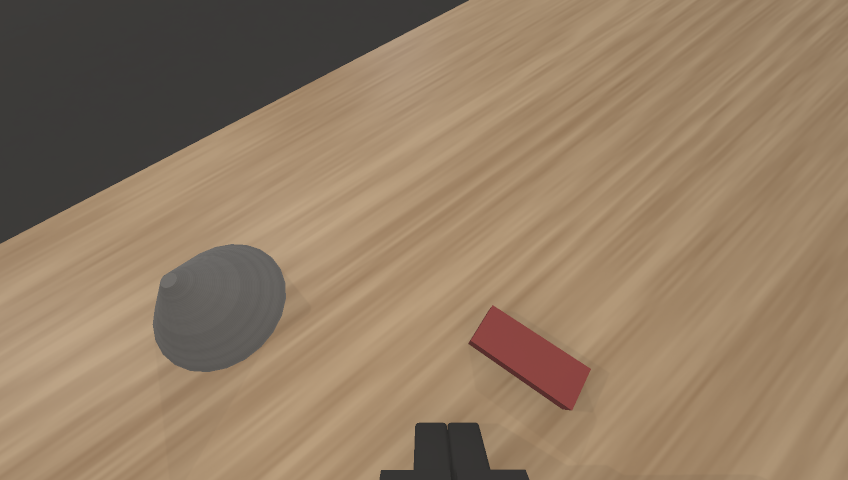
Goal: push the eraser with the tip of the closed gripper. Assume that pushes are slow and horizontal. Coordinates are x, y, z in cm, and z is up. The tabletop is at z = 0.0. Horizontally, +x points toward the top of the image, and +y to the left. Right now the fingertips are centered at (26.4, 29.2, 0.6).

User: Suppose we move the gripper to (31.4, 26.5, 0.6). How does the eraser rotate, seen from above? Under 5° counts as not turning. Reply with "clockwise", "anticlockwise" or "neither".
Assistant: clockwise
